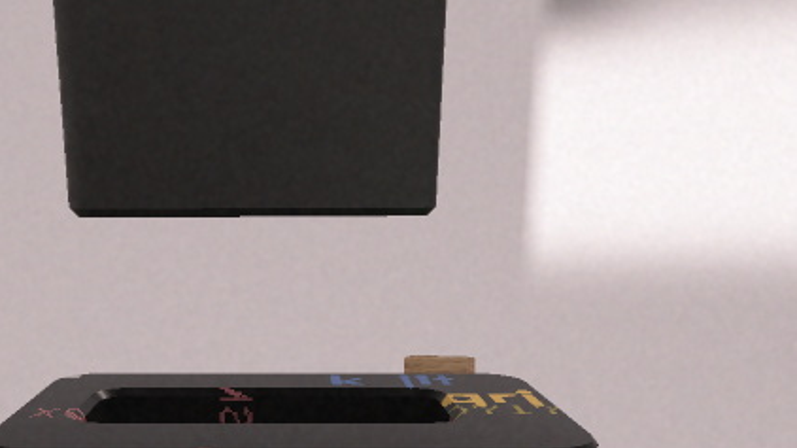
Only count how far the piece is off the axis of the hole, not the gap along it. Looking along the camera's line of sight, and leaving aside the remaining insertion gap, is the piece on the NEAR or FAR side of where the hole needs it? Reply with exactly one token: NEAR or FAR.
FAR
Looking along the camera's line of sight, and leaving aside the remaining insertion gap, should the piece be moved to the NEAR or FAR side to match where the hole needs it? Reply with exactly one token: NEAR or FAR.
NEAR
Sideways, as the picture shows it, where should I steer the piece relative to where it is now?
Further right
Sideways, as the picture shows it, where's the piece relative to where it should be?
Too far left
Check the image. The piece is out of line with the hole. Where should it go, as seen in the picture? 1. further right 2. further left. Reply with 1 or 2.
1
